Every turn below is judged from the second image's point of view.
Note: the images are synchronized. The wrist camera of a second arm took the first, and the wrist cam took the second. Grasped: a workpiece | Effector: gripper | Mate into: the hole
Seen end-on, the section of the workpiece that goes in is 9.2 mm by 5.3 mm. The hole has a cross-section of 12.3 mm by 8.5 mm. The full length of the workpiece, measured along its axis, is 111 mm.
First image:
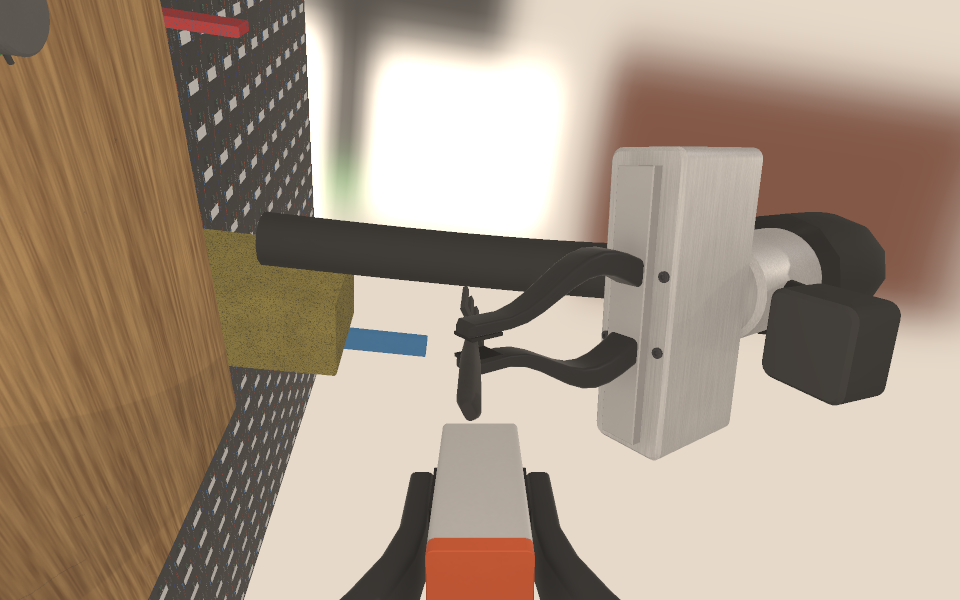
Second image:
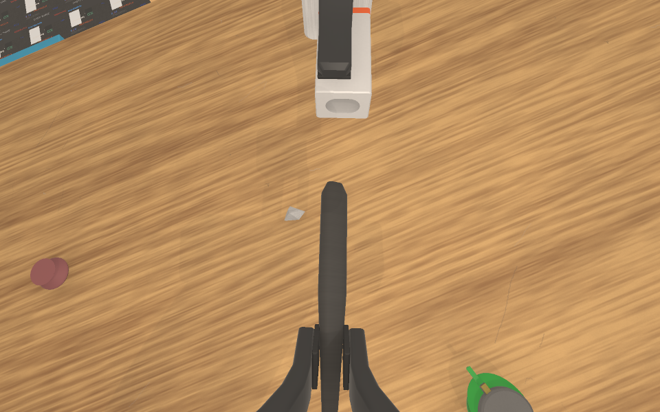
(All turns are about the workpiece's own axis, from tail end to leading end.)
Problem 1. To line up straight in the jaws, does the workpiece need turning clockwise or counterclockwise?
counterclockwise
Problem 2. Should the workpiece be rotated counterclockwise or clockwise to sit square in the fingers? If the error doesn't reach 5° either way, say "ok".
counterclockwise
